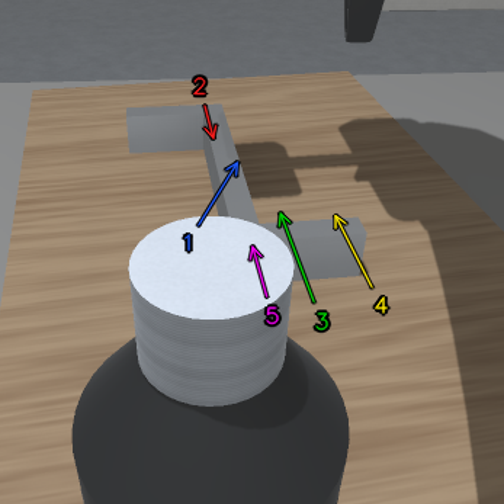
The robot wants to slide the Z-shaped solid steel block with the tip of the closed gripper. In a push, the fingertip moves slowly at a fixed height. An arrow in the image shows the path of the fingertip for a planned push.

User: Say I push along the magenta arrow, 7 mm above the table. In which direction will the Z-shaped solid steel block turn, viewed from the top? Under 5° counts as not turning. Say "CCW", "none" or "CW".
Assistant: none
